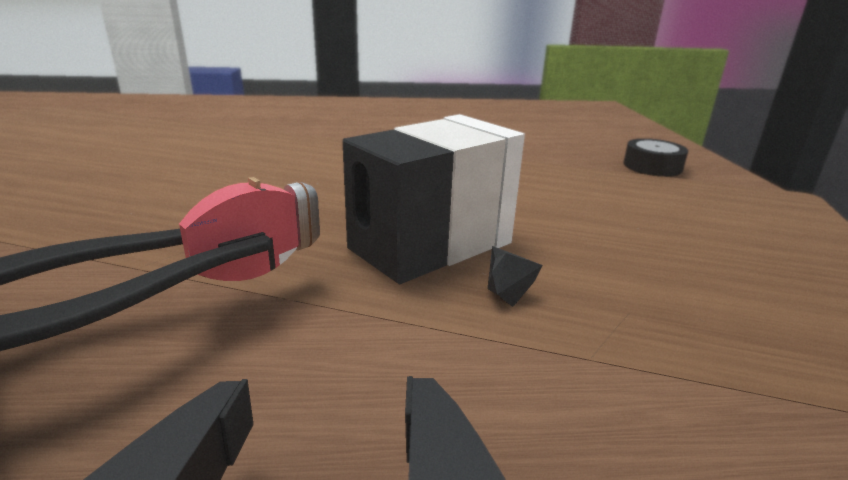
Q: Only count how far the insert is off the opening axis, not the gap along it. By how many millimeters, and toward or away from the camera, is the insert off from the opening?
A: 1.5 mm away from the camera.

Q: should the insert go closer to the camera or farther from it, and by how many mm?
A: closer to the camera, 1.5 mm

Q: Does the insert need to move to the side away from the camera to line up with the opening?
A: No

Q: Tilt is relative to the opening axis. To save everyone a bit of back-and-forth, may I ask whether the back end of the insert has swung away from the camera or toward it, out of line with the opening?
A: Toward

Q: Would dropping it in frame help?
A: No

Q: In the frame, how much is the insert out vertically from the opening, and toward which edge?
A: 1.5 mm, toward the bottom edge

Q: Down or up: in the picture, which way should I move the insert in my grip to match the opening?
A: up
